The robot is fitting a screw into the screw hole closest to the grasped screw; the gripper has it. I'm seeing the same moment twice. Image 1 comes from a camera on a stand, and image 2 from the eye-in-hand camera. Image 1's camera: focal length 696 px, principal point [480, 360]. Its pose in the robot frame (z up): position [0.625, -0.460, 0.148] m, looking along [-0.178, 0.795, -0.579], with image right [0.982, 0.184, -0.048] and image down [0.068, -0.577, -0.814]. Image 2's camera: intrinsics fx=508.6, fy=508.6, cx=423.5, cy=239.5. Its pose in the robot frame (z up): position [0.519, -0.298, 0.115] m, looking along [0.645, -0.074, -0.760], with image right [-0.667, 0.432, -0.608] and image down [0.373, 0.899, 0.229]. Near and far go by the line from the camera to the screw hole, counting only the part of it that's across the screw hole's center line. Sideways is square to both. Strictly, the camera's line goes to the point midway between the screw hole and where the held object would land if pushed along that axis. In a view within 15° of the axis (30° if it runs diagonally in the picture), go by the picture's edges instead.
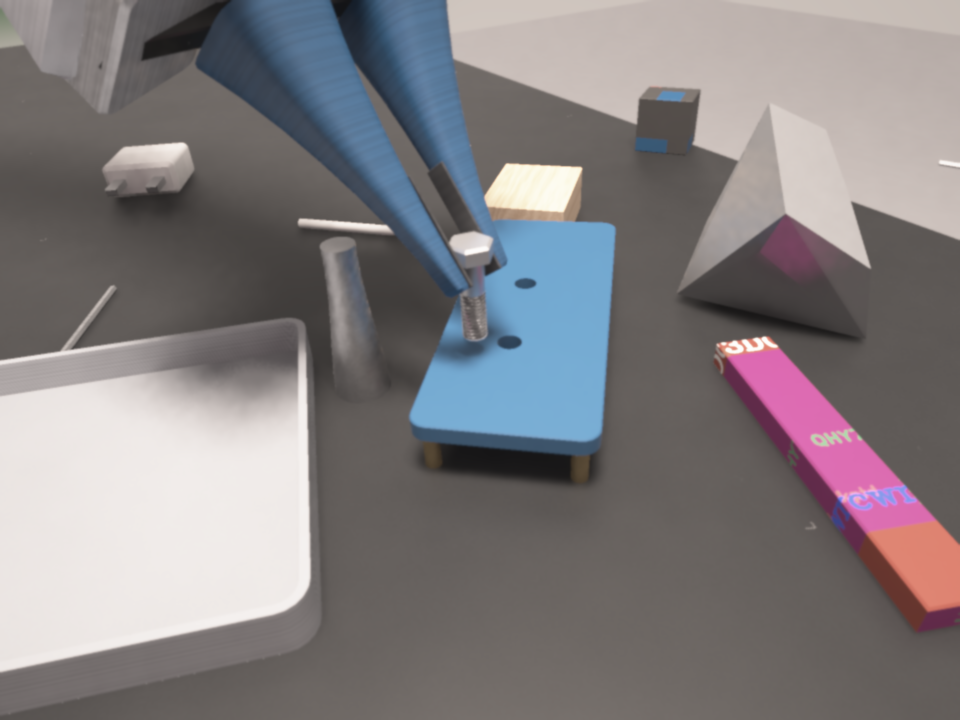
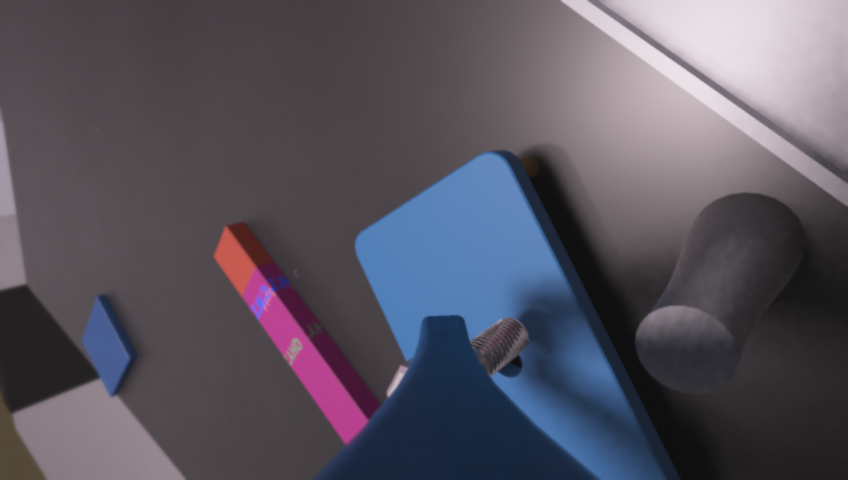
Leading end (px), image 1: [475, 334]
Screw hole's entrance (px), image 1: [509, 342]
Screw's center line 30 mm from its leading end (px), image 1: [470, 249]
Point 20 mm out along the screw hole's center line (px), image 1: [508, 289]
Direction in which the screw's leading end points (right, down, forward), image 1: [0.04, 0.81, 0.58]
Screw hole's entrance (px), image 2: [506, 360]
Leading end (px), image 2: [512, 334]
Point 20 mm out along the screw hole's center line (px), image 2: [458, 401]
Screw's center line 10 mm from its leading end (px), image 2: [488, 352]
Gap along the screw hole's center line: 6.6 mm
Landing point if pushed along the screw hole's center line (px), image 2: [526, 323]
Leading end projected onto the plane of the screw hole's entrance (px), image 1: [476, 352]
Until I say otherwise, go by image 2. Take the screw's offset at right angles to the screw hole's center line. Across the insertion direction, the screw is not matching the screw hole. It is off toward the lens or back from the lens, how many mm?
Toward the lens, 11.5 mm.
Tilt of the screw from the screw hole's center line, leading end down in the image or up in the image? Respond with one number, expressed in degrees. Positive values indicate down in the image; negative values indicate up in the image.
0
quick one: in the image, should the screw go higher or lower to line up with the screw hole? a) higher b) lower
b
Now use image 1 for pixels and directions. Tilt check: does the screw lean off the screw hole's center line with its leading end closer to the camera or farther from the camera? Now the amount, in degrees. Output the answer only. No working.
0°
